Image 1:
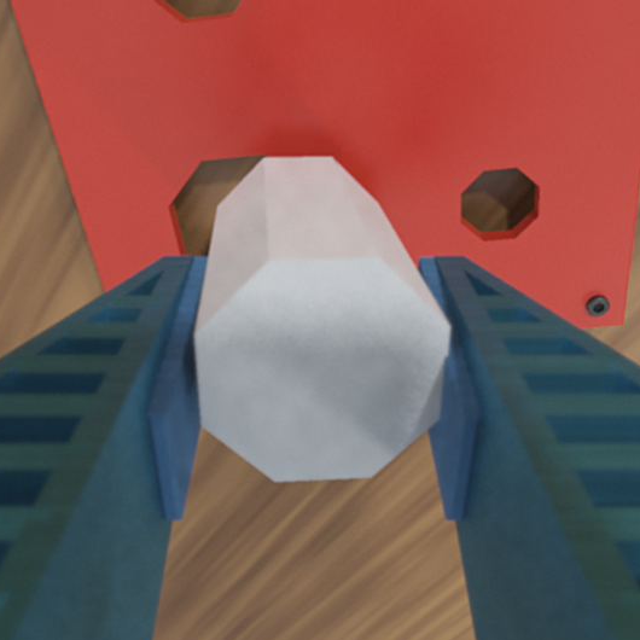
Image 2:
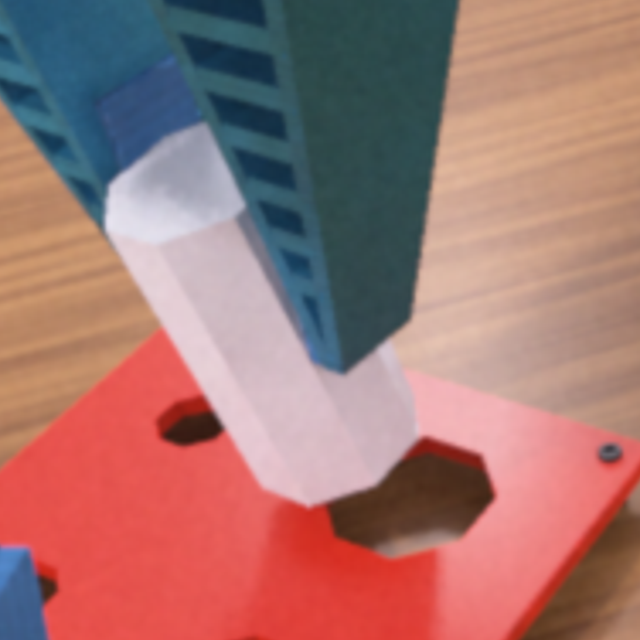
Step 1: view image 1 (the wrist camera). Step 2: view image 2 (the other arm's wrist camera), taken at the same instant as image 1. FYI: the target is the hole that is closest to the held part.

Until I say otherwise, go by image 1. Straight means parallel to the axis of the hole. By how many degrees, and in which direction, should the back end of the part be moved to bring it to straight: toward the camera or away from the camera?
10°, away from the camera

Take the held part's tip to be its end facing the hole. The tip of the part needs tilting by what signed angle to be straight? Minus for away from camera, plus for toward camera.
+10°

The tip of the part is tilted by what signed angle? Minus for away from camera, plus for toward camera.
-10°

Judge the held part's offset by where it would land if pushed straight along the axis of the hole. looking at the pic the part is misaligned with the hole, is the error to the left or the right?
to the right

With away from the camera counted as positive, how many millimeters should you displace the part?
5.8 mm

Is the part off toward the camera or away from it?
toward

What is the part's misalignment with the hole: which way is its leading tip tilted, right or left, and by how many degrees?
Left, 5 degrees
